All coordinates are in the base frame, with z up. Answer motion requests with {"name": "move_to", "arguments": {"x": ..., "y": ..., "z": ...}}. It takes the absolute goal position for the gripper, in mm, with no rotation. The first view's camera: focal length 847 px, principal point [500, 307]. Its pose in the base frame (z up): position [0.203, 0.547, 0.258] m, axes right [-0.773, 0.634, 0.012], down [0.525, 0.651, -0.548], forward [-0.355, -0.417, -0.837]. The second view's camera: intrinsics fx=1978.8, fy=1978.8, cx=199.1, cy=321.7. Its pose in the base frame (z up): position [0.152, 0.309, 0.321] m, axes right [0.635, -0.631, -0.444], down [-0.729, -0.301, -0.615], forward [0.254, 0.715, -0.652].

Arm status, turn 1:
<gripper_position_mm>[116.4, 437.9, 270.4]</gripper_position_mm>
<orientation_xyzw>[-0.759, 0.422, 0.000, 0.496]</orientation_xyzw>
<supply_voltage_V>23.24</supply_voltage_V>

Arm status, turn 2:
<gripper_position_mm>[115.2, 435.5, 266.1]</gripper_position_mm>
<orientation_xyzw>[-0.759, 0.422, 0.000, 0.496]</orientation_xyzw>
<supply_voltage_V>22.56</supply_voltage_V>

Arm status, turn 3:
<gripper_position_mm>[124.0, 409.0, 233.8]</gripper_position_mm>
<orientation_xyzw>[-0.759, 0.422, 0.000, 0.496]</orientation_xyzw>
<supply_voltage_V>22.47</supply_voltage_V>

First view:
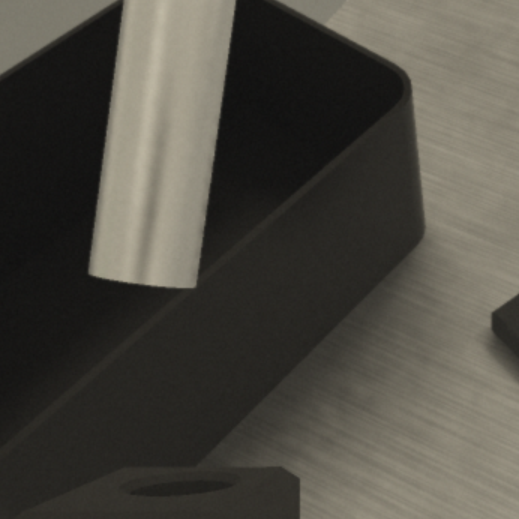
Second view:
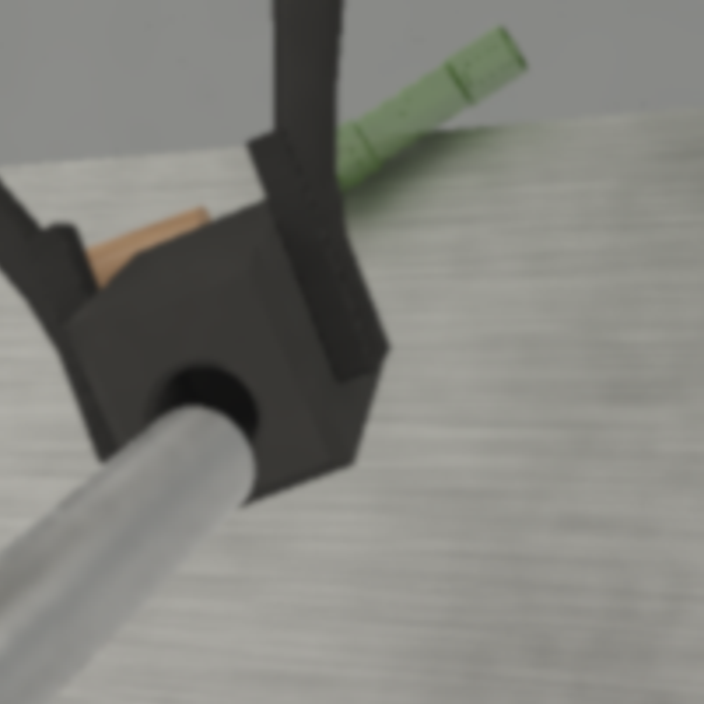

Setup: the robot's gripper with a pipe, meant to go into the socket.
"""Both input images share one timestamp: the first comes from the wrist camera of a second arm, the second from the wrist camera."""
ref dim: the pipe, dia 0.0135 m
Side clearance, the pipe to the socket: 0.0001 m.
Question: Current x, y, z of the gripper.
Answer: [124.0, 409.0, 233.8]
